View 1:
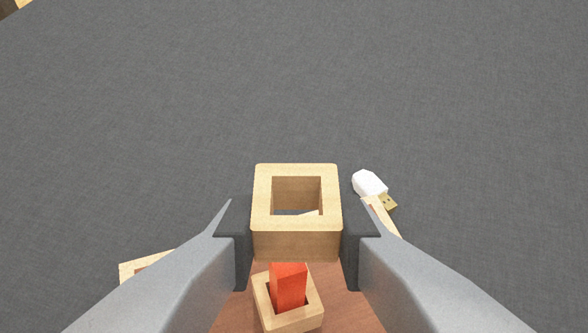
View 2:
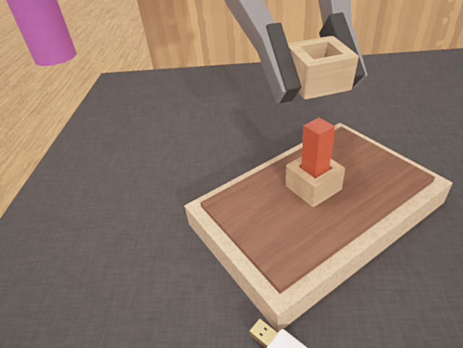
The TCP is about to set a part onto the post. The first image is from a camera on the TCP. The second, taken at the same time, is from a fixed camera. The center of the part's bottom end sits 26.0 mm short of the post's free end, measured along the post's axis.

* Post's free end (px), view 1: (287, 260)
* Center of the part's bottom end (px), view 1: (296, 228)
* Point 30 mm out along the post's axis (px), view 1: (288, 216)
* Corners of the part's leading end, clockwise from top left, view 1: (259, 197), (332, 197), (338, 263), (254, 263)
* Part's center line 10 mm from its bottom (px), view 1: (296, 209)
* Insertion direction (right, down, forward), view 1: [-0.02, 0.65, 0.76]
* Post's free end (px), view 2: (319, 125)
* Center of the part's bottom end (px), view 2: (316, 82)
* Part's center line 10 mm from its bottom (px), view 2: (319, 64)
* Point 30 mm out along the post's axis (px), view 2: (323, 75)
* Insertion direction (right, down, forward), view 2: [0.09, 0.75, 0.66]
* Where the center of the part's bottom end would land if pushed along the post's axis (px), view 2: (313, 125)
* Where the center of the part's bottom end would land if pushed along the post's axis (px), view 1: (294, 265)
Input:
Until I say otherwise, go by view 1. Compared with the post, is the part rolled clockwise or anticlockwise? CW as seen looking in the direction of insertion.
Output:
Clockwise
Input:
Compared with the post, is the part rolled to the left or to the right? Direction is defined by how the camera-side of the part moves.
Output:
Left
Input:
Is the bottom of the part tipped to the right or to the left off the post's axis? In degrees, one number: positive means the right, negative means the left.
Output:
1
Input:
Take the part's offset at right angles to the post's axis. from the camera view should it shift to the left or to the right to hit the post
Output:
to the left
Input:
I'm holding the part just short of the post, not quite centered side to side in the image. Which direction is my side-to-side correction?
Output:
Leftward.
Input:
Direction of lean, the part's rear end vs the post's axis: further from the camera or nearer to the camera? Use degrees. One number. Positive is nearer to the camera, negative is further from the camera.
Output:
-3
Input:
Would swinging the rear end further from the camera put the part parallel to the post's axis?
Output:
No
